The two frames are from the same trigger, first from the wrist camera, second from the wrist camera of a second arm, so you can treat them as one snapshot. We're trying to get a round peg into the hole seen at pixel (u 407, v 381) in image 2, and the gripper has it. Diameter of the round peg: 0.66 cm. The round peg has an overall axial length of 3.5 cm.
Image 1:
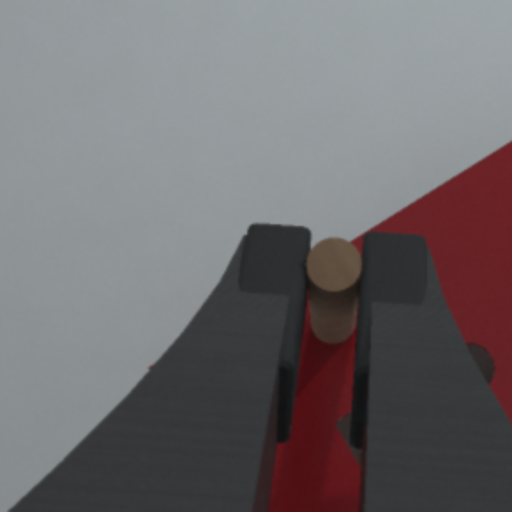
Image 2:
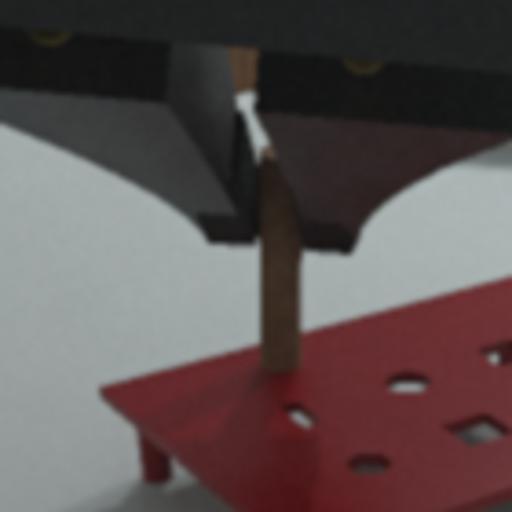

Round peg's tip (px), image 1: (333, 321)
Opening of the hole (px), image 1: (470, 367)
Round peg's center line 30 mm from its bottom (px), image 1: (333, 273)
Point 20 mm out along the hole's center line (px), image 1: (476, 344)
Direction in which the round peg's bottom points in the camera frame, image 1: [-0.03, 0.39, 0.92]
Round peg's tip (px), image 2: (280, 363)
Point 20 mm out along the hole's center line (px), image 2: (403, 263)
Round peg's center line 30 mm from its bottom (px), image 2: (281, 183)
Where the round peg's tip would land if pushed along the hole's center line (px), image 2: (280, 365)
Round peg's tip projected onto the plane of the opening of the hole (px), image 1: (333, 321)

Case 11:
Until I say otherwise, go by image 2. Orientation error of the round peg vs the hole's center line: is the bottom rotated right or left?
Left

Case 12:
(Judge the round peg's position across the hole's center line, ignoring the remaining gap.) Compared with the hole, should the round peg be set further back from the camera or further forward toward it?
Further forward

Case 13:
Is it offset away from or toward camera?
Away

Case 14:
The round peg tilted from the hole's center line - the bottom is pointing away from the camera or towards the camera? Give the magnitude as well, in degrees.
Towards, 0.3°

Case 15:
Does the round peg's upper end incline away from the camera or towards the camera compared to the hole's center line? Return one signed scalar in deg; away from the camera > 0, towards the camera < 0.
0.3
